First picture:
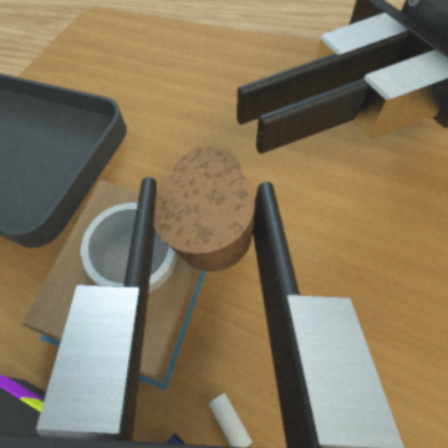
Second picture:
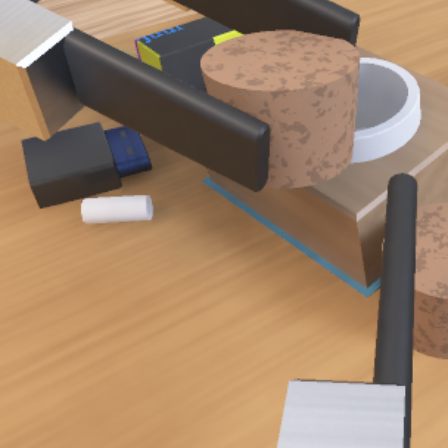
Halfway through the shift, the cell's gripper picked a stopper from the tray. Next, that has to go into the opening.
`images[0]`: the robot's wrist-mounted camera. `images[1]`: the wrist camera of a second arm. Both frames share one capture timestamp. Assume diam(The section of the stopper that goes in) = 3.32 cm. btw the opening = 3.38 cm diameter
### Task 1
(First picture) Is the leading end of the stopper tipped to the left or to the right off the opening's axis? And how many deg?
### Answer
11 degrees right
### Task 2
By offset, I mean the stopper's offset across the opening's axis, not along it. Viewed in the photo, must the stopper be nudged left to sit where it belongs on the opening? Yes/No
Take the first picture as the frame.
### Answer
Yes
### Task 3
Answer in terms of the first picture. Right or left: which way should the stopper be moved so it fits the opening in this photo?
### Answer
left
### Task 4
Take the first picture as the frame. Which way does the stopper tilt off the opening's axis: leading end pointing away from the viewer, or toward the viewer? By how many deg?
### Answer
2 degrees toward
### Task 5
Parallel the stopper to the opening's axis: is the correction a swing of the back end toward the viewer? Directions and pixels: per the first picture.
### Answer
yes
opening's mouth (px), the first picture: (128, 244)
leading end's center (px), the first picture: (212, 234)
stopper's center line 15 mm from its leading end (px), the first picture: (206, 217)
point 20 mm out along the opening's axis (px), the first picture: (118, 222)
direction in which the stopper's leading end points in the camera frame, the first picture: [0.25, 0.47, 0.85]
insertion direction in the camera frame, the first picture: [0.06, 0.47, 0.88]
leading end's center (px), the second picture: (289, 154)
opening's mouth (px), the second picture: (349, 95)
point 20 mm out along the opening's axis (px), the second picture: (340, 31)
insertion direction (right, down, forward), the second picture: [0.07, 0.68, 0.73]
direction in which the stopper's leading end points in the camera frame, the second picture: [-0.01, 0.80, 0.60]
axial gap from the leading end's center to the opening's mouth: 6 mm
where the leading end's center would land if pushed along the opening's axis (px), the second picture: (294, 173)
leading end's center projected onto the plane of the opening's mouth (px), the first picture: (212, 240)
